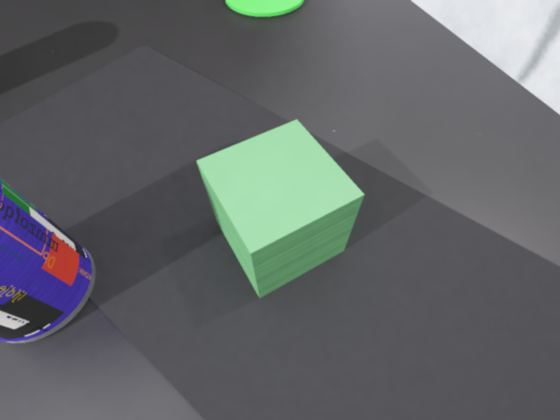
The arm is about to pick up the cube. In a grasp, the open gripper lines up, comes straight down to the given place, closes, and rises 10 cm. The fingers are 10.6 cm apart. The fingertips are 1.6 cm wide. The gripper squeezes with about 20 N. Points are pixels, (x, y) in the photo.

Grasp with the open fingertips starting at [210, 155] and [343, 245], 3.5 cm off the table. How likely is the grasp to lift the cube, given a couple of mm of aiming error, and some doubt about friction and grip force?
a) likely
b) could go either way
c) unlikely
a
